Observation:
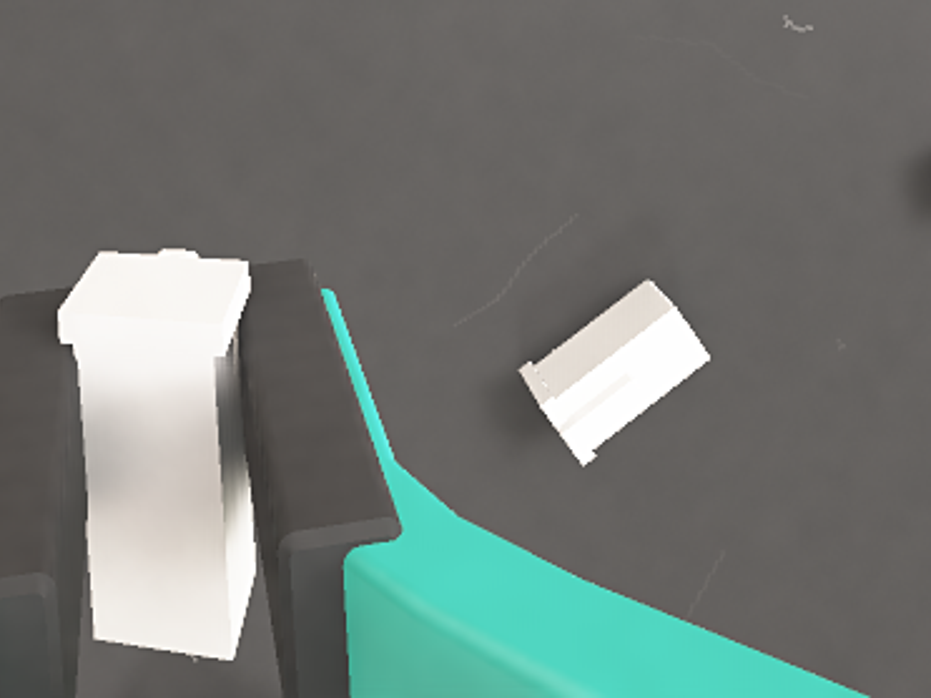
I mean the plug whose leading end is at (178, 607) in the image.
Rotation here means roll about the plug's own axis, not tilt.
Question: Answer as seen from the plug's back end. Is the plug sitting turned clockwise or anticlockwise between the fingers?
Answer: Clockwise
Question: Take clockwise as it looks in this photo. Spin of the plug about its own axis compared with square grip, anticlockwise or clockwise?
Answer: Clockwise
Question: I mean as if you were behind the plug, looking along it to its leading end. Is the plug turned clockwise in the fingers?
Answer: Yes
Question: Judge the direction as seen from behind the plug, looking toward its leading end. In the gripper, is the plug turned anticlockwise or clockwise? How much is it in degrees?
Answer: 20 degrees clockwise
